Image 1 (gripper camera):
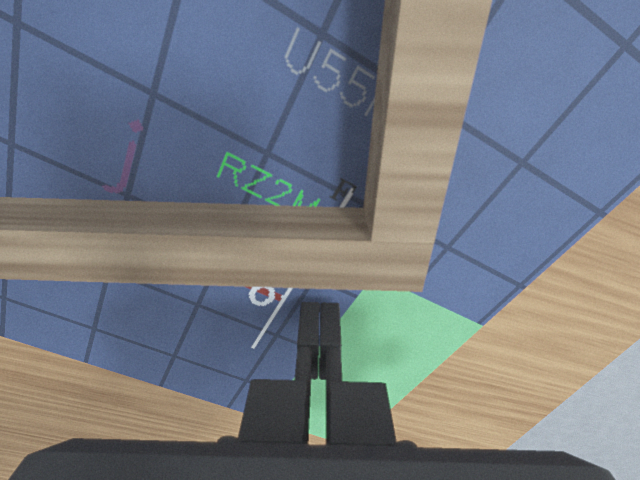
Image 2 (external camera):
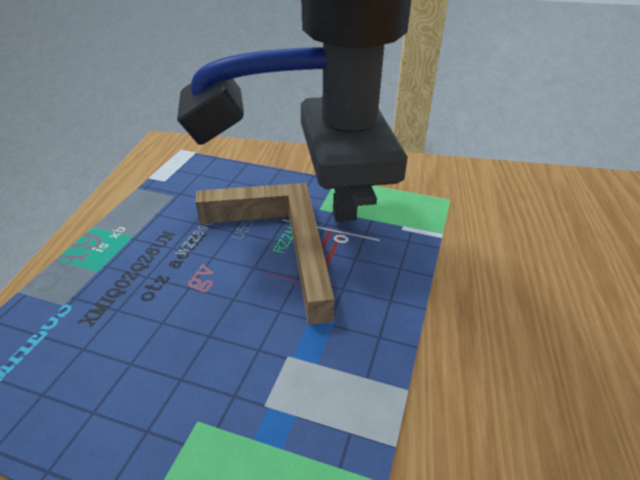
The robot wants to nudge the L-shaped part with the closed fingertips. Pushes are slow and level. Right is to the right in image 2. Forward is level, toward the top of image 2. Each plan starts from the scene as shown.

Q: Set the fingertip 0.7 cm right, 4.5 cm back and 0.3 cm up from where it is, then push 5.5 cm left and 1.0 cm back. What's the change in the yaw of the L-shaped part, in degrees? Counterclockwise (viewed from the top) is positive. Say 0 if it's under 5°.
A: -23

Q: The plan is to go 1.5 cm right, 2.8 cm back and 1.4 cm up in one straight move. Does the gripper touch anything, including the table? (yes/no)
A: no

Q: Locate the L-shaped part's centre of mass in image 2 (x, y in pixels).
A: (283, 229)

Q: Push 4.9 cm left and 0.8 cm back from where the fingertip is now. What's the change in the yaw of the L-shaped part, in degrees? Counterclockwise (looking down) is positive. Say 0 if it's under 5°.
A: 18

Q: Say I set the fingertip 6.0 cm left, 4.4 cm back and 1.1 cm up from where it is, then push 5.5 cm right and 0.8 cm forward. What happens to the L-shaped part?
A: It slides, and turns counterclockwise by about 15° (seen from above).

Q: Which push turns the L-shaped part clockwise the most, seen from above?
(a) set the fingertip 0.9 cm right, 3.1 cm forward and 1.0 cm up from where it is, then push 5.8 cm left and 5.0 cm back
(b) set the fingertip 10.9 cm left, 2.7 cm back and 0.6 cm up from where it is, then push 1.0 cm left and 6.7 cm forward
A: (b)

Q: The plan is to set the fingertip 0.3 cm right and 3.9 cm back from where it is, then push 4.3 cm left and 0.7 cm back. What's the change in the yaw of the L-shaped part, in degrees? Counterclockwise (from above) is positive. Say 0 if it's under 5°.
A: -14

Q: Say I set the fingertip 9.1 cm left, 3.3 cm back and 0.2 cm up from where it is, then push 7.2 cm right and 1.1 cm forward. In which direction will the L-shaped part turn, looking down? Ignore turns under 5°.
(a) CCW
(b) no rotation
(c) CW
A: b

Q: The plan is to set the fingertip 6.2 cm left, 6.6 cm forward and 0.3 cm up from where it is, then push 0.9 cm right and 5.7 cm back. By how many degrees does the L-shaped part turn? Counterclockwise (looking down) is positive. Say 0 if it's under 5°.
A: 0

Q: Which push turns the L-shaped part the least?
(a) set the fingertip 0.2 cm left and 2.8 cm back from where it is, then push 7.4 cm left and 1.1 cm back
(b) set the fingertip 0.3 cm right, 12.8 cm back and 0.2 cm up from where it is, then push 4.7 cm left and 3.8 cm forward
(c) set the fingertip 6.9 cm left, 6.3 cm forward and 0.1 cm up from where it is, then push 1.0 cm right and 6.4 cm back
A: (c)
